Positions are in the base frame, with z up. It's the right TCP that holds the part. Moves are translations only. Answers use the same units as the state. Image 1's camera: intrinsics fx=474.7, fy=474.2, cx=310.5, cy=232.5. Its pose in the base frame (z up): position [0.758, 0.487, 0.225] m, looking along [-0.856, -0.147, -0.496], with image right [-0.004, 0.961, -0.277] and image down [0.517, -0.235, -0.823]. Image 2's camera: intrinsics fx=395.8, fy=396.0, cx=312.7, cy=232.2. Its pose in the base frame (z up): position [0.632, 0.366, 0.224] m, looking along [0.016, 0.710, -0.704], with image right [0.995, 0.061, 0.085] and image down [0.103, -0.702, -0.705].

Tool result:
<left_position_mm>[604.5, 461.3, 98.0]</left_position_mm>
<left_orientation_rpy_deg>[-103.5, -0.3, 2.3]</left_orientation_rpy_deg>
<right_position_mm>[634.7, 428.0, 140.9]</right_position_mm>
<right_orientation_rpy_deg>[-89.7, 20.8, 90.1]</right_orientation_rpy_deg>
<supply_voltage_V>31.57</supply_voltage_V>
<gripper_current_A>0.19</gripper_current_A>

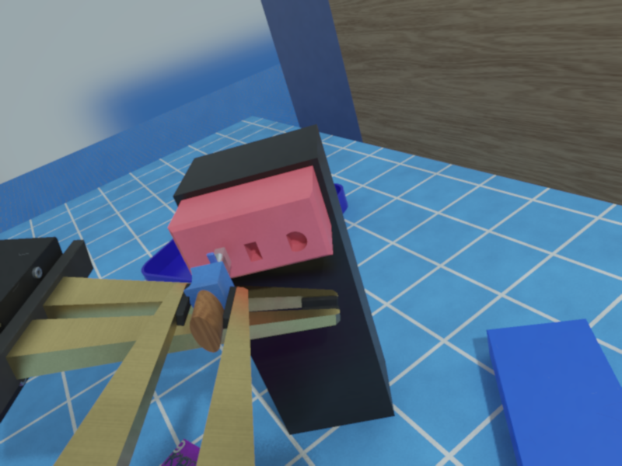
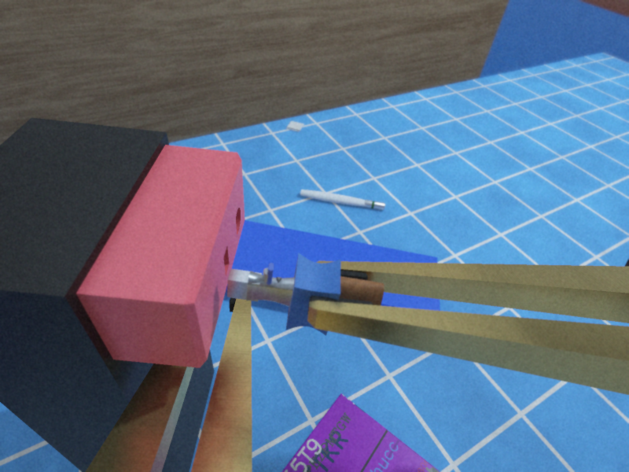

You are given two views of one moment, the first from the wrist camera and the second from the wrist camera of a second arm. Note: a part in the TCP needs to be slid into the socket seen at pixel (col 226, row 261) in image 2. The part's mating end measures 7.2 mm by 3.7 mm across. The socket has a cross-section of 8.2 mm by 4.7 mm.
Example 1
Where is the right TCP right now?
[634.7, 428.0, 140.9]
